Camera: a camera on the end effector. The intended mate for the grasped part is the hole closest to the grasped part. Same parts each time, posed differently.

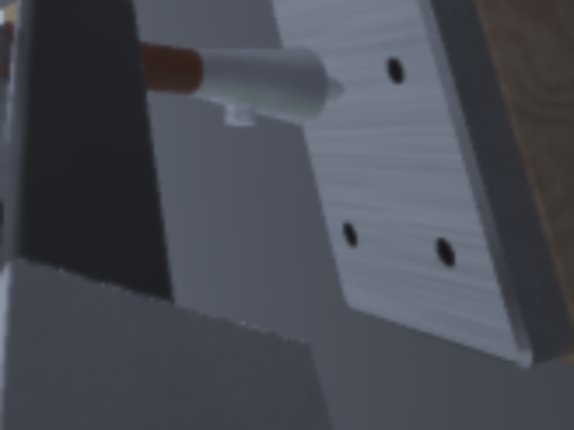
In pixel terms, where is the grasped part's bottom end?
[340, 90]

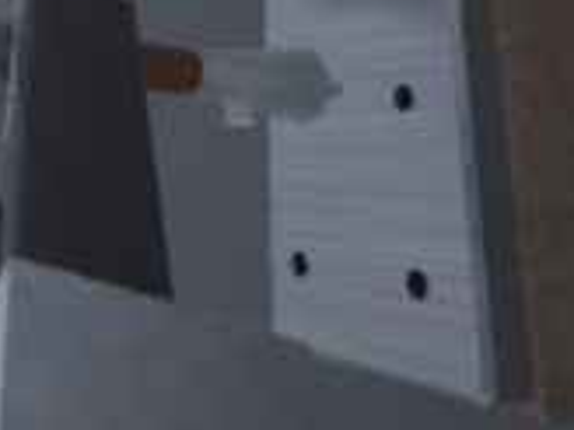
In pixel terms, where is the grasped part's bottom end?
[340, 90]

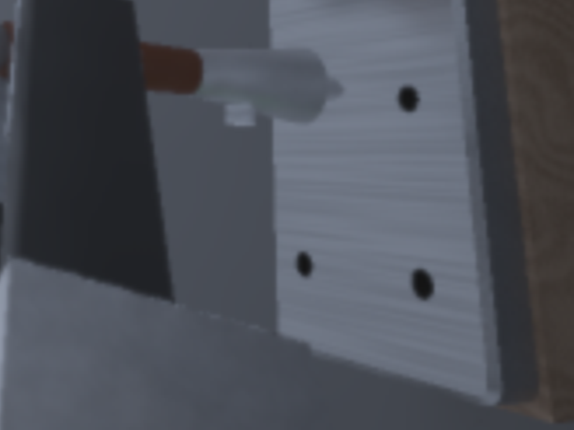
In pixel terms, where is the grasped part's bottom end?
[340, 90]

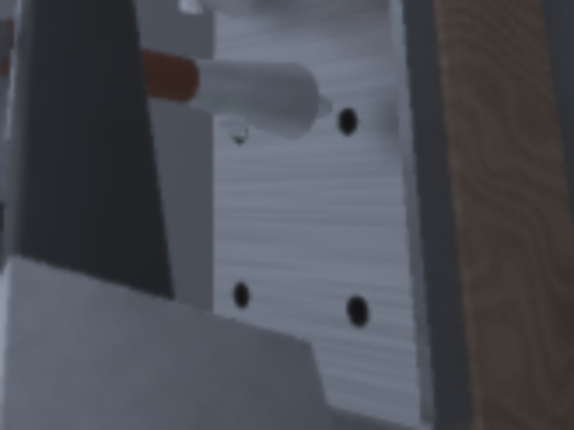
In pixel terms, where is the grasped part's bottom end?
[329, 107]

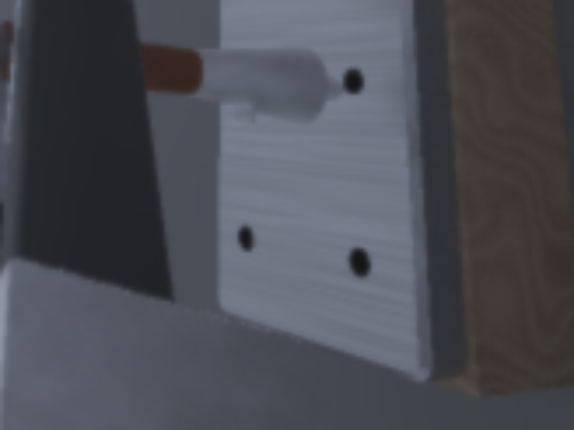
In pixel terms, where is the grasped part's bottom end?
[340, 90]

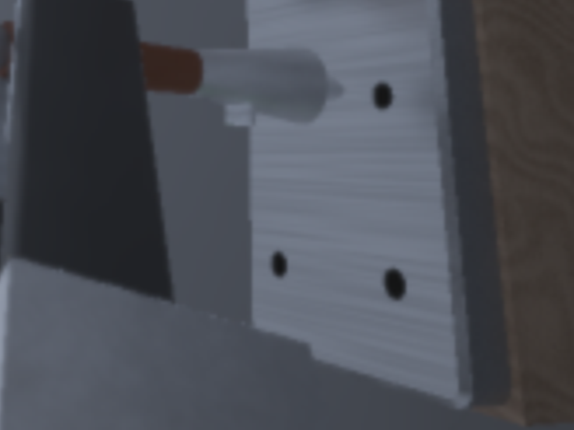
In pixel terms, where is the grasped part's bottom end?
[340, 90]

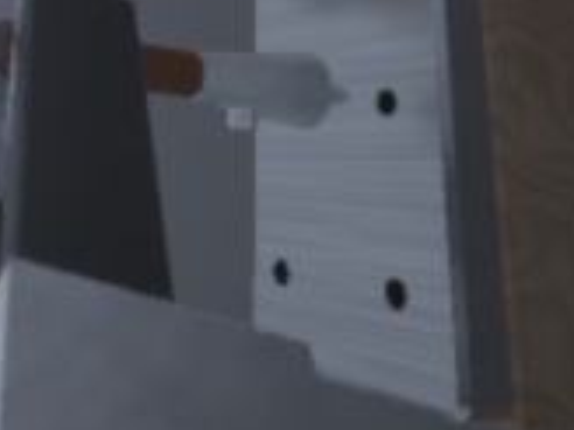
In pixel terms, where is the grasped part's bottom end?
[345, 96]

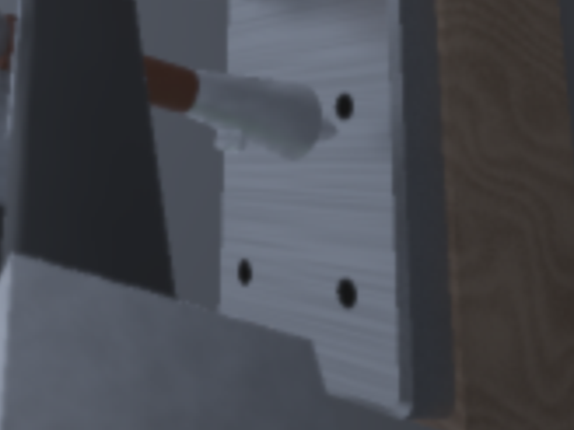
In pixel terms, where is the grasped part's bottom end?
[333, 131]
